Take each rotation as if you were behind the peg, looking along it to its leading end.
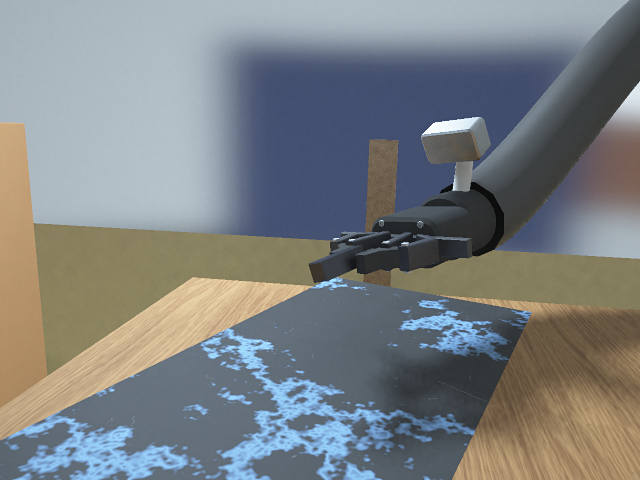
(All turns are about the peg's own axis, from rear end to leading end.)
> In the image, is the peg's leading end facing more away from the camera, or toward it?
toward
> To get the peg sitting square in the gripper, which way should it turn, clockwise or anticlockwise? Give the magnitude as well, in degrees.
12° anticlockwise
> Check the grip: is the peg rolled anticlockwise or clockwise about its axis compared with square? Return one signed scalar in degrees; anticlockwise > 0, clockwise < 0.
-12
